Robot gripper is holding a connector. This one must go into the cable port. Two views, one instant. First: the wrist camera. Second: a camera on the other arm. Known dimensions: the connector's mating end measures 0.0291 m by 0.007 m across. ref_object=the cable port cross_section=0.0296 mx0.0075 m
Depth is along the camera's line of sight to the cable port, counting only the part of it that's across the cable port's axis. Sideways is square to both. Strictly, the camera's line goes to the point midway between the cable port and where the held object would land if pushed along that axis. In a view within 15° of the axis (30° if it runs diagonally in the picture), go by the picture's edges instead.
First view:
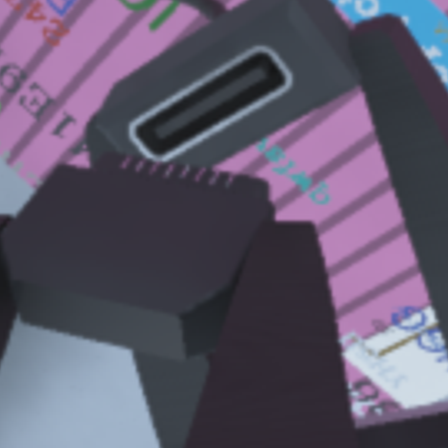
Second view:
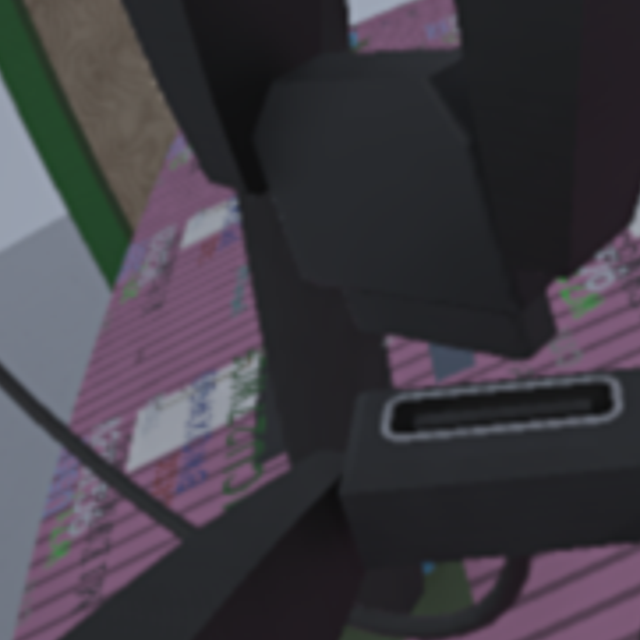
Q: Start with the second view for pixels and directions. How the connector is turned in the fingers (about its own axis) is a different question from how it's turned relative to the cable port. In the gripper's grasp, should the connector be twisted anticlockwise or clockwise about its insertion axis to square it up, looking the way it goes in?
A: Anticlockwise
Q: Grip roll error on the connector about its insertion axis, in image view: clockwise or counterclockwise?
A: clockwise
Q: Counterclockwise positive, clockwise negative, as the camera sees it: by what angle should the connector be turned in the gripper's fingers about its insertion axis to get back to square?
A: 3°
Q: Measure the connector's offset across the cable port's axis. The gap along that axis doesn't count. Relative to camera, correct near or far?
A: Far
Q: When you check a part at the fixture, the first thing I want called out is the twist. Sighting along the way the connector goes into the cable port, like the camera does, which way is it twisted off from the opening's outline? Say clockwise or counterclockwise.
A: clockwise
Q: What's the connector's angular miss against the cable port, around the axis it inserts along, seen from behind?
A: 36 degrees clockwise
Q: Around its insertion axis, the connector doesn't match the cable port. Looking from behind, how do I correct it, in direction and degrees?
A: Counter-clockwise by 36°
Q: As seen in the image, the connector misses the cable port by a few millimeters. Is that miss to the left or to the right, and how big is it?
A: To the left, 4.3 mm
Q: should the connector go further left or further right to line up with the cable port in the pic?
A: further right
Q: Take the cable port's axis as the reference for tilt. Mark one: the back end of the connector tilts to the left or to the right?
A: left
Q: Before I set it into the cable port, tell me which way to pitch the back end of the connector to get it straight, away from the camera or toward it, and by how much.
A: Toward the camera by 5°
